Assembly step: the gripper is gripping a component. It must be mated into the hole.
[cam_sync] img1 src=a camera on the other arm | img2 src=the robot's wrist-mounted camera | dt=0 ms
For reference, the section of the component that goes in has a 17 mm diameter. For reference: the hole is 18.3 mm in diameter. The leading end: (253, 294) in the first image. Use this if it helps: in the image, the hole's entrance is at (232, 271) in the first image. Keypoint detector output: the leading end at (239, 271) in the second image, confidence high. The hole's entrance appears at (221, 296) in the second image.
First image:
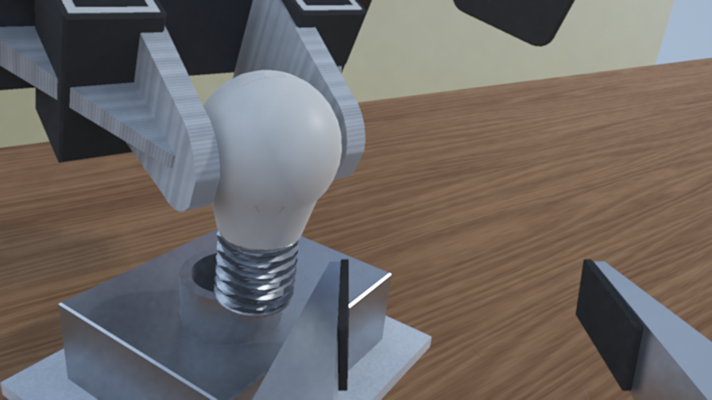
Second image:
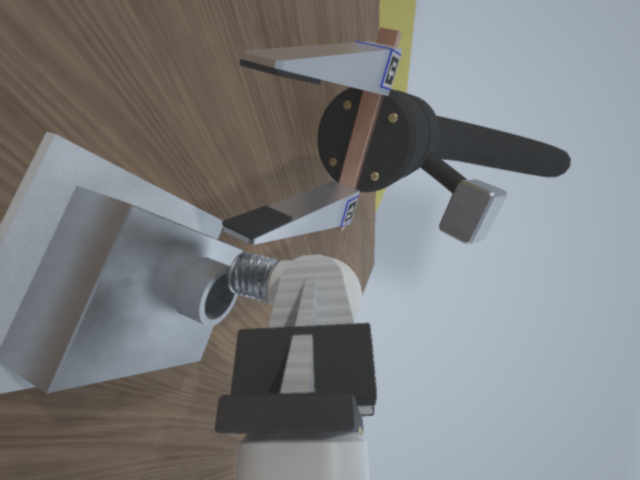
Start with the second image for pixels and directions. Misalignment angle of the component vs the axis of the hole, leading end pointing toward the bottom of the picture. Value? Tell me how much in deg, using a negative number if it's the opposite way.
4
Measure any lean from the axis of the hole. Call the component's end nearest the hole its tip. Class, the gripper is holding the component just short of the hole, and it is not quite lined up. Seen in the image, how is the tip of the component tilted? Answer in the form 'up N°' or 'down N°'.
down 4°
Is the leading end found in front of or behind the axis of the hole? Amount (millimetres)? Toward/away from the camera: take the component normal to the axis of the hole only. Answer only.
3.6 mm behind
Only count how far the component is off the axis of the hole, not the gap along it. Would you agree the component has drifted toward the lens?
No
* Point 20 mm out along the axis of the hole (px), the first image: (233, 191)
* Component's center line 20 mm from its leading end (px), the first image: (261, 213)
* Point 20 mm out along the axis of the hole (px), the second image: (267, 315)
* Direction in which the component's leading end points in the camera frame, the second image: [-0.93, -0.21, 0.29]
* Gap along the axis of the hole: 0.7 mm
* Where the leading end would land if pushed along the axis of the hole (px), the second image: (237, 271)
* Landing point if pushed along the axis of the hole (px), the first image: (253, 297)
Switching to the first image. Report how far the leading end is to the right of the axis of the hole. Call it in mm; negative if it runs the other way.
4.7
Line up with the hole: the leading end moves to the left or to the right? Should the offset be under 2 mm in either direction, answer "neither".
Left
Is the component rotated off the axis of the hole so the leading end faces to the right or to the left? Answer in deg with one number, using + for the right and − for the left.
-3
